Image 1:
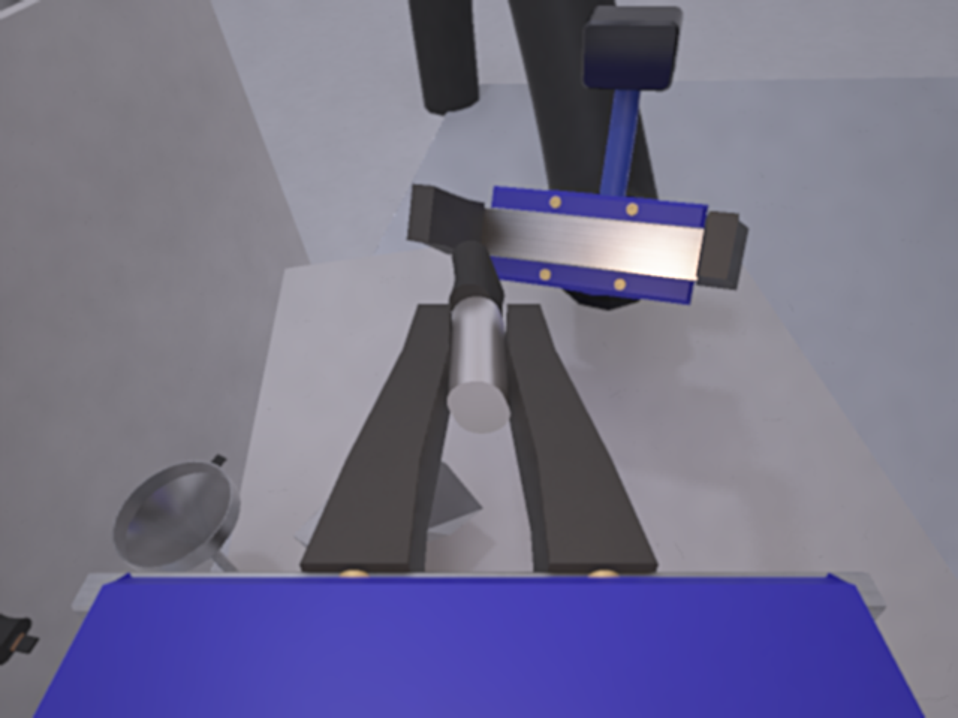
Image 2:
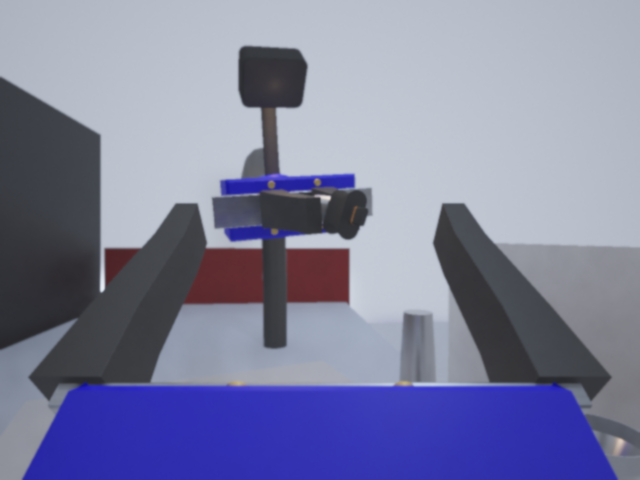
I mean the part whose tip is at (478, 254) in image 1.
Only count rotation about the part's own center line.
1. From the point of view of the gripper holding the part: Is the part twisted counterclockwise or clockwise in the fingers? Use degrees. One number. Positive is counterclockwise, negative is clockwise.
20

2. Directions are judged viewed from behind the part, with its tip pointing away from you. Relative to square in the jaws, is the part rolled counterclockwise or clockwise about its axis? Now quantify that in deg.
20° counterclockwise

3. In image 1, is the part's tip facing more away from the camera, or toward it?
away
